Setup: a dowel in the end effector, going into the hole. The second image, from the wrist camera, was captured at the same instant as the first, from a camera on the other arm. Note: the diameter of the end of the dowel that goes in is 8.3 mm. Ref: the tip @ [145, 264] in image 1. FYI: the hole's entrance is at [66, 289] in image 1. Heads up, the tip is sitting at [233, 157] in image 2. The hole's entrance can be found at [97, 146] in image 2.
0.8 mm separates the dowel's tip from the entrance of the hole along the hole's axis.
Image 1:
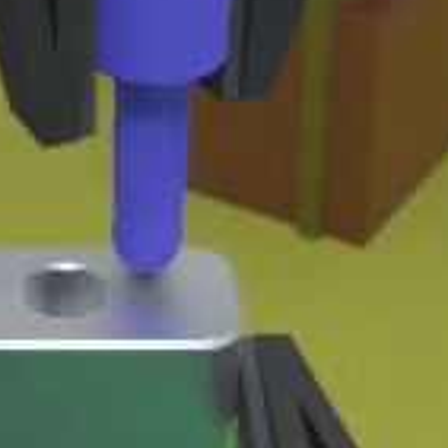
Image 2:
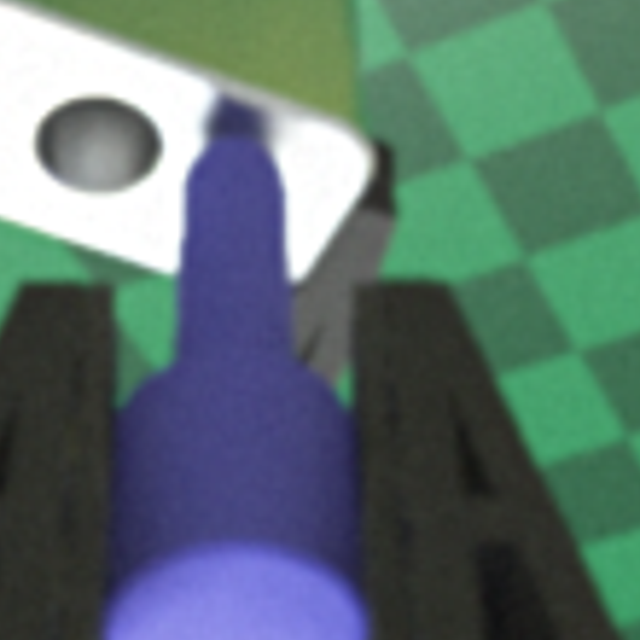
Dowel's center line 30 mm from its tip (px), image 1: [153, 37]
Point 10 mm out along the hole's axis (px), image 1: [65, 219]
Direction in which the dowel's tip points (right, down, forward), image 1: [0.00, 0.84, 0.55]
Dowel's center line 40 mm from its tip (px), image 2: [234, 577]
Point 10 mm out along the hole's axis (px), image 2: [90, 234]
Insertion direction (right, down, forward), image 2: [0.00, -0.60, 0.80]
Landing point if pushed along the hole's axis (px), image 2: [233, 150]
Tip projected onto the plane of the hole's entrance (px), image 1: [145, 269]

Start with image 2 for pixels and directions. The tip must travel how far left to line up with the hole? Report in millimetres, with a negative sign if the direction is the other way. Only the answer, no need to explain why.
10.3

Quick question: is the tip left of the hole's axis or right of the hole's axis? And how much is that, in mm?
Right, 10.3 mm

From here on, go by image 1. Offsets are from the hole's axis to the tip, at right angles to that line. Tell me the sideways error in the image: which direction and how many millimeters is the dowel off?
Right, 9.4 mm

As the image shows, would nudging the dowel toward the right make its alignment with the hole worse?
Yes
